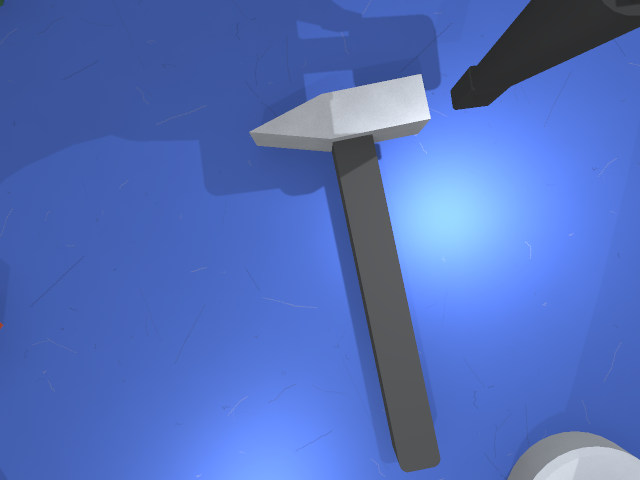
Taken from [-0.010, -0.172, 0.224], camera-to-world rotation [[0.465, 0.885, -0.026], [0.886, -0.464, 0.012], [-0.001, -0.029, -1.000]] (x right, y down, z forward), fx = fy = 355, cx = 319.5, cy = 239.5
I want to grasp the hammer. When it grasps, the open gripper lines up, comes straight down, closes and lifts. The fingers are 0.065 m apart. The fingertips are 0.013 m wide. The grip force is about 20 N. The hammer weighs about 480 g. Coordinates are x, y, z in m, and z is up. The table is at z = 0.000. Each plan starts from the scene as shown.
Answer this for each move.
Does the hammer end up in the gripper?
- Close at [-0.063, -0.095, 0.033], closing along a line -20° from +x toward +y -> No.
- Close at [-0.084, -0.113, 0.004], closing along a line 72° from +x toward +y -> No.
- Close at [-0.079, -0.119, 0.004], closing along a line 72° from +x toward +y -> No.
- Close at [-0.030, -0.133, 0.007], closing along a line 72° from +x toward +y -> Yes.
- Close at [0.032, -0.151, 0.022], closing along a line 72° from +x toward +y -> No.
